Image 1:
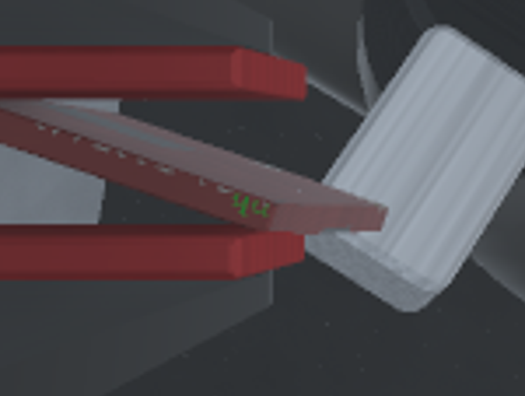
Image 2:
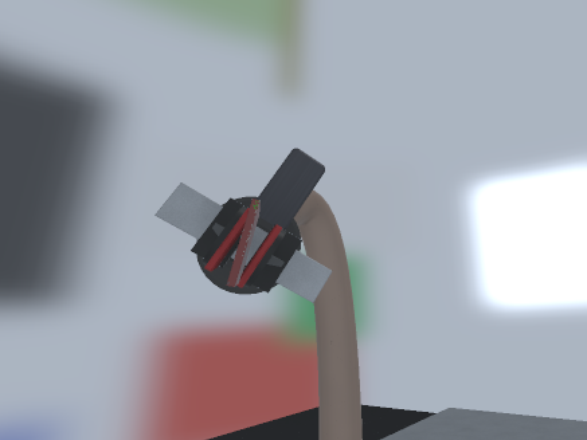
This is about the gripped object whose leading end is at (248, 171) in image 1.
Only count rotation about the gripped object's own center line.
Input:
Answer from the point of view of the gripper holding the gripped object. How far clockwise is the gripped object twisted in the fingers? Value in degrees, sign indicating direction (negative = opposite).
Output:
19
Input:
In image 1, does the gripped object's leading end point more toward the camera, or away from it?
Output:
Away
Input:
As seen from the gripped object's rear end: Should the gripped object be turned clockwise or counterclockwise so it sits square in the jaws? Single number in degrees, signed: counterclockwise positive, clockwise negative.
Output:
19
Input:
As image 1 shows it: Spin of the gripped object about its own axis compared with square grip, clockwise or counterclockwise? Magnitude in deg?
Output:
19 degrees clockwise
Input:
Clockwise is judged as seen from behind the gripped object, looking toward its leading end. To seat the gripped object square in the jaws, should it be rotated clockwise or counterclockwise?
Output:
Counterclockwise
